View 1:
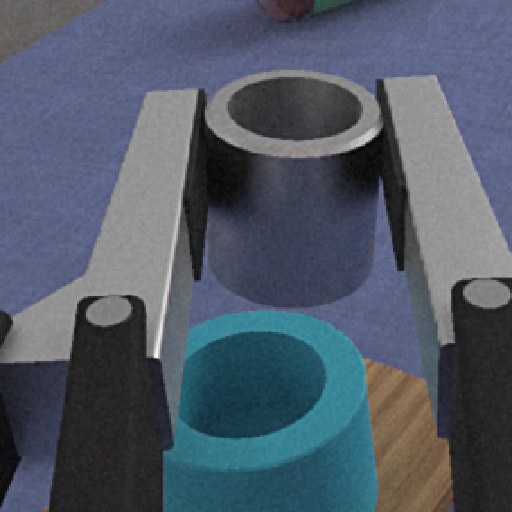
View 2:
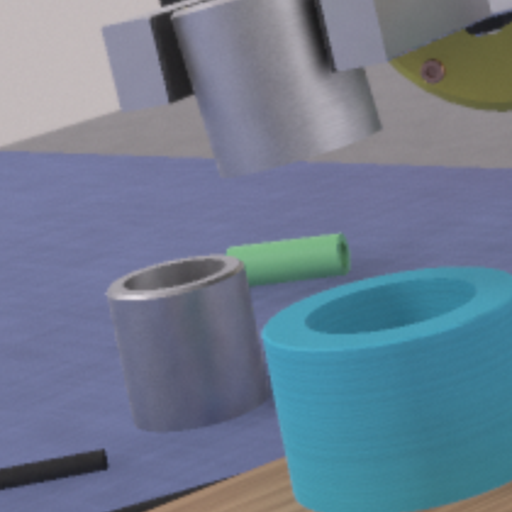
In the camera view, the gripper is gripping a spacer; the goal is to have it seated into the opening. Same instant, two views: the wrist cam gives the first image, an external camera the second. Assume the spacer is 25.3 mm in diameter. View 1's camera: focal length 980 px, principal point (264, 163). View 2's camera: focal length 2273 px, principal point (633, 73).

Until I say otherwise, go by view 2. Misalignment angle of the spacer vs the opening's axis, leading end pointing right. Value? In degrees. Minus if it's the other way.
6
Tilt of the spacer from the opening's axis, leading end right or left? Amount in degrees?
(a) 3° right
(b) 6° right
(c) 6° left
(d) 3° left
b
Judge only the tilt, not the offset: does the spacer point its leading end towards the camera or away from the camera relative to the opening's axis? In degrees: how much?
towards, 6°
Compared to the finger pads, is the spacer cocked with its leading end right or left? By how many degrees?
right, 4°
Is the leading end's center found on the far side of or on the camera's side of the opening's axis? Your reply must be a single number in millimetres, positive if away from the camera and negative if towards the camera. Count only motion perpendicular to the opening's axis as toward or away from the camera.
4.8
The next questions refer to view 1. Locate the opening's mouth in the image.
(247, 381)
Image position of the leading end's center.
(290, 255)
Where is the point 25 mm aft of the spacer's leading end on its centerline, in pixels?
(294, 111)
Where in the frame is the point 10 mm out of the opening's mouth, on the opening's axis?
(239, 334)
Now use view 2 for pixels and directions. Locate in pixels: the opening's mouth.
(391, 305)
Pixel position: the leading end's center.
(301, 152)
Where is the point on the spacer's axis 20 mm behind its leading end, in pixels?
(262, 25)
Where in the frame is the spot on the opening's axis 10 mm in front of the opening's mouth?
(379, 242)
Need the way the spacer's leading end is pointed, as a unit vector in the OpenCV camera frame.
[0.28, 0.96, 0.09]
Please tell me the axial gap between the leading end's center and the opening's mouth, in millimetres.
24.8 mm
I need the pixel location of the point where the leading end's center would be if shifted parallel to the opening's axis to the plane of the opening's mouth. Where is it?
(331, 309)
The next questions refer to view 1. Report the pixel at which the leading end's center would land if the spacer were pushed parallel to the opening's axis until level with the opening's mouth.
(308, 379)
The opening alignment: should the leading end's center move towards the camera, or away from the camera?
away
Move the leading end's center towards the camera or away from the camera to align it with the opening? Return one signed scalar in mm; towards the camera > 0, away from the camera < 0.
-2.0
